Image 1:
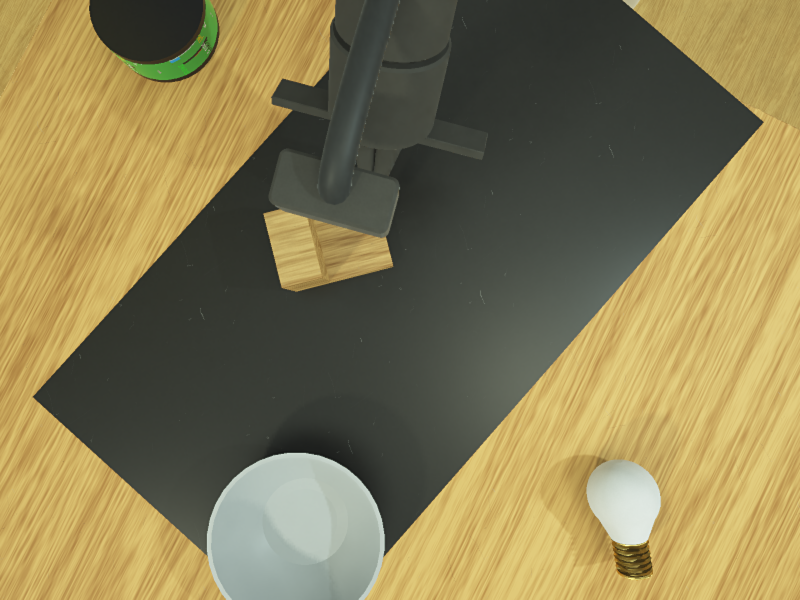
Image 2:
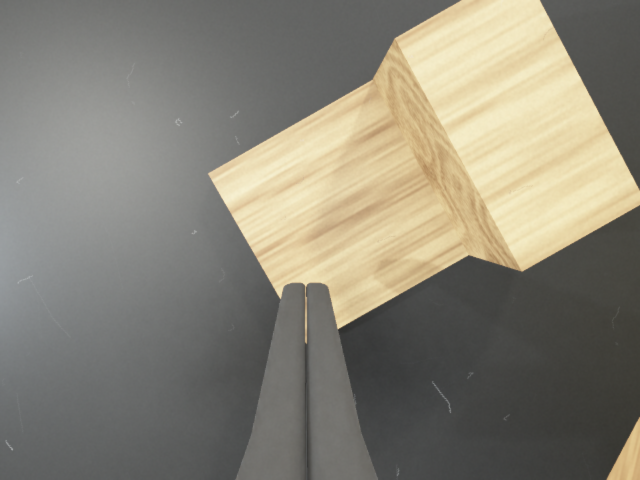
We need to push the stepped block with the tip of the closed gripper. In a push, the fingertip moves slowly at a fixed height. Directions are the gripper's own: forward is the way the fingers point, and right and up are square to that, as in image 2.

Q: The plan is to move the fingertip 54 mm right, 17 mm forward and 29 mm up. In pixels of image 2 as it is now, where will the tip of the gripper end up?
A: [536, 146]

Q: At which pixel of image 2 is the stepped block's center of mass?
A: [439, 159]

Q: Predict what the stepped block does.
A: It slides, and turns counterclockwise by about 35° (seen from above).

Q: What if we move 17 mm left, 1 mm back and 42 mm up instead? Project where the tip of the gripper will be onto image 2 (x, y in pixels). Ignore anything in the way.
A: [213, 121]
